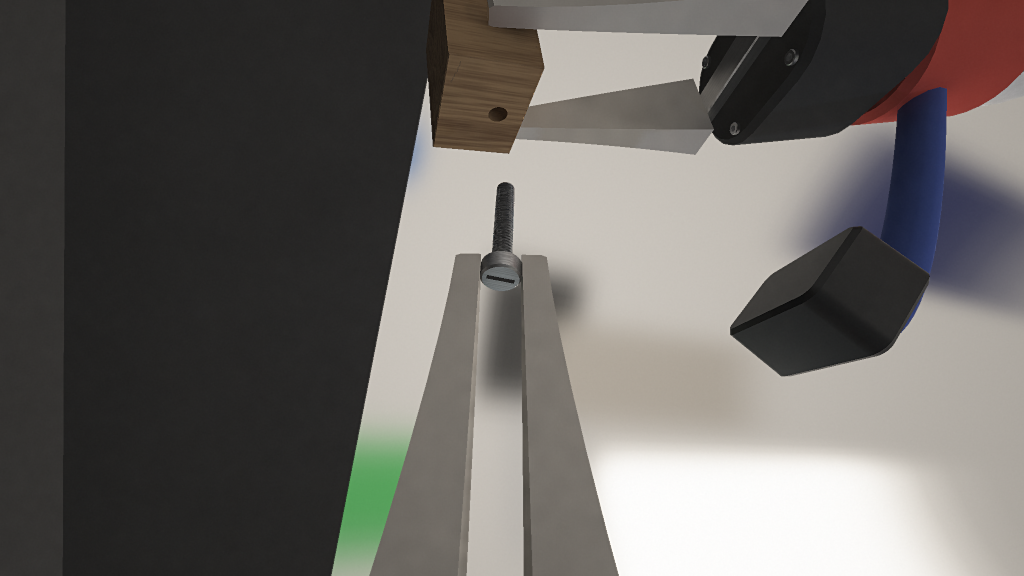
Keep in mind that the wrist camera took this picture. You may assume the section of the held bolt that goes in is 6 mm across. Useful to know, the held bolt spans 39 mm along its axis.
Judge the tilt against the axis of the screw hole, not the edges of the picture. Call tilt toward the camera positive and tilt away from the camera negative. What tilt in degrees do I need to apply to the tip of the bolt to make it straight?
+18°
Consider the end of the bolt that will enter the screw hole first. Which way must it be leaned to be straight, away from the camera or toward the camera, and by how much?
Toward the camera, 18°
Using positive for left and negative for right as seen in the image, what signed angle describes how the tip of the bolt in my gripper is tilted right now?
-7°
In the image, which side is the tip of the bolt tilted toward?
Right
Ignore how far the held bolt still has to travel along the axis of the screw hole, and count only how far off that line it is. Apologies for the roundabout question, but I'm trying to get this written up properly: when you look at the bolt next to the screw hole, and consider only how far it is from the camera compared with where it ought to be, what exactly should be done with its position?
Move it closer to the camera
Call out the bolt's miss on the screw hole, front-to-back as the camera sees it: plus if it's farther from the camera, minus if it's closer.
+1.6 mm
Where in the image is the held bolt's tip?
(505, 188)
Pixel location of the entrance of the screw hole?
(497, 114)
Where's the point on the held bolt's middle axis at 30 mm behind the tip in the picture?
(501, 256)
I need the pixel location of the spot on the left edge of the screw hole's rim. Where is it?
(488, 115)
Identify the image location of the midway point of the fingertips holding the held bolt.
(501, 259)
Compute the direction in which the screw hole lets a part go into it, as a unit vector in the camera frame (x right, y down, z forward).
[-0.12, -0.93, 0.35]
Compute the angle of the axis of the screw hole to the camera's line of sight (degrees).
47°
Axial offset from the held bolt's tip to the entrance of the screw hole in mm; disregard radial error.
29.5 mm
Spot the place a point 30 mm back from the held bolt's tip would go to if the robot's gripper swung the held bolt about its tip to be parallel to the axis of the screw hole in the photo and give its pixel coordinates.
(517, 272)
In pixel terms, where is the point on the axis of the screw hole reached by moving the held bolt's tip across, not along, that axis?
(508, 185)
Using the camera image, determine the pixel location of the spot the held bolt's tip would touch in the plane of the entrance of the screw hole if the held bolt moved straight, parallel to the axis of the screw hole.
(495, 118)
